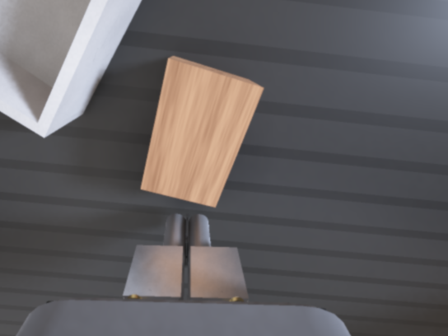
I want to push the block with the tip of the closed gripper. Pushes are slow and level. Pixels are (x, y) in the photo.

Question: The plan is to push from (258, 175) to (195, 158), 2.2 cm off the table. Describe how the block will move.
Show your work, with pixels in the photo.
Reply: In the photo, it goes mostly left.
The center of mass is at (194, 133). Projected to the push's height, it's at (195, 138).
The push's line passes below the center of mass.
Pushing left, below the center of mass, turns it clockwise.
Answer: It slides, and turns clockwise by about 30° (seen from above).
